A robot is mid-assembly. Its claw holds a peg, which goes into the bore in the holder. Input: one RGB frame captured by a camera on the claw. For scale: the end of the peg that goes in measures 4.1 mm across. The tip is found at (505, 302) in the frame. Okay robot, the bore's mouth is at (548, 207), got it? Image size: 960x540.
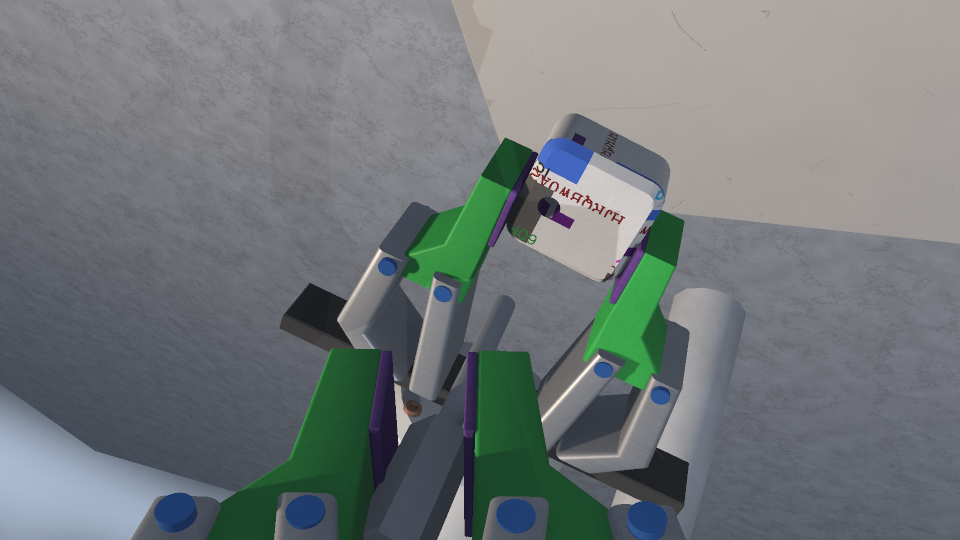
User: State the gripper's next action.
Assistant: It's lined up and straight, so push it straight in.
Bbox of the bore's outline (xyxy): [537, 197, 560, 217]
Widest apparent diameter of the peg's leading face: 16 px
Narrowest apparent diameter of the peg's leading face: 13 px
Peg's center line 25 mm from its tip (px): (467, 384)
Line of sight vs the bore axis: 29°
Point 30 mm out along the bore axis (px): (517, 275)
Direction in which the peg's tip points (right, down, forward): [0.27, -0.50, 0.82]
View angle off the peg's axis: 36°
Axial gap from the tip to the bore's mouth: 40.2 mm
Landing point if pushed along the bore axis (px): (548, 207)
